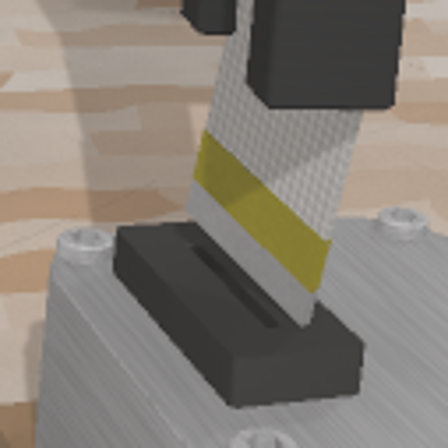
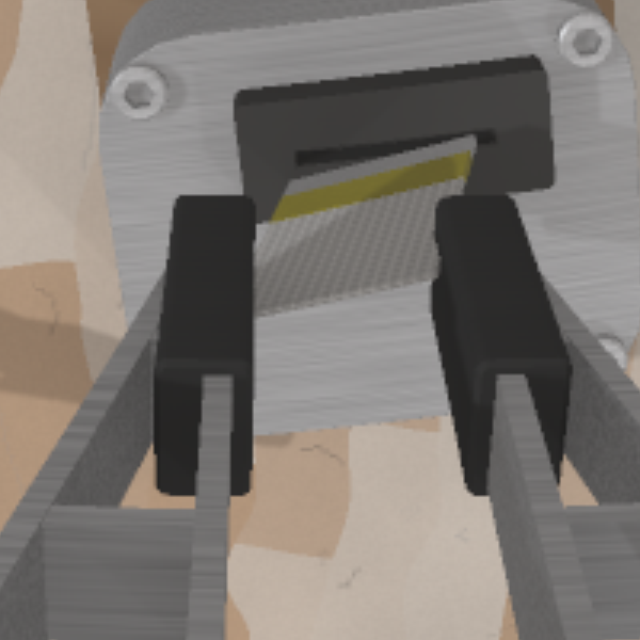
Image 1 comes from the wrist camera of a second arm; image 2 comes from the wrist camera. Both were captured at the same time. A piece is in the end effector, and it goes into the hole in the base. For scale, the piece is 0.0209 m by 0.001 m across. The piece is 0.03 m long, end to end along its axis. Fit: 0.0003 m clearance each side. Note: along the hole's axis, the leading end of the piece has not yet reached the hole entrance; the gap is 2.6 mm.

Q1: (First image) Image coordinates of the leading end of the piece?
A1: (244, 265)

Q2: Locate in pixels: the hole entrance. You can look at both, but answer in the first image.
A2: (233, 282)

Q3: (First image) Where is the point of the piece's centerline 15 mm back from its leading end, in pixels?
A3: (275, 139)

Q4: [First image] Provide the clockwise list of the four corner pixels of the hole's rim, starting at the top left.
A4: (187, 243), (201, 242), (283, 325), (268, 326)

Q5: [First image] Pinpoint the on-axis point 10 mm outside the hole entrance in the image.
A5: (242, 190)

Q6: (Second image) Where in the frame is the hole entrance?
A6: (396, 149)

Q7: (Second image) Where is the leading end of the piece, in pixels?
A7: (382, 162)

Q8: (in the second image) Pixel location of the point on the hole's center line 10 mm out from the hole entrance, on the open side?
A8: (404, 186)

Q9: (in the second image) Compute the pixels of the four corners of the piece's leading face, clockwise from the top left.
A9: (290, 180), (474, 134), (477, 143), (293, 188)

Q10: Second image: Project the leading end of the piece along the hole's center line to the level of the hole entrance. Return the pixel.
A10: (380, 153)

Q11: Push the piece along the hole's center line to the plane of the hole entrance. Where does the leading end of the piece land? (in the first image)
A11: (242, 289)

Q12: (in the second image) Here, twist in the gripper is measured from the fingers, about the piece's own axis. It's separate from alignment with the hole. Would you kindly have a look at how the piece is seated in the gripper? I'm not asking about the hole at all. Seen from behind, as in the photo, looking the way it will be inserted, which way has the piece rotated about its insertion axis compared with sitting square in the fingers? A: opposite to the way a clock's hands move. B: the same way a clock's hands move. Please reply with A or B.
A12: A

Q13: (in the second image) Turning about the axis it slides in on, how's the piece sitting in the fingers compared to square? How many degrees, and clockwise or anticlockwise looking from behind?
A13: 21 degrees anticlockwise

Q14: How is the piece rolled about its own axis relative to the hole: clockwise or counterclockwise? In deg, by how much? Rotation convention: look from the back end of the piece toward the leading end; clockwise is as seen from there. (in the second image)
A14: Counterclockwise, 14°

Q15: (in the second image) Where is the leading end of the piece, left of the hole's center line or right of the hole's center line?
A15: Left

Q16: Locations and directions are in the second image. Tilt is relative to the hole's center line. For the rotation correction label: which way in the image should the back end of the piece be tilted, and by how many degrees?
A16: Right, 14°

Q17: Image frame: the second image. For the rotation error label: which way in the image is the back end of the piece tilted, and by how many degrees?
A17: Left, 14°

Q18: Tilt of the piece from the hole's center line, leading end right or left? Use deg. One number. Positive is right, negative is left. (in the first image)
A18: -7

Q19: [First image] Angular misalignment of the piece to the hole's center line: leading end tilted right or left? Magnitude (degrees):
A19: Left, 7°
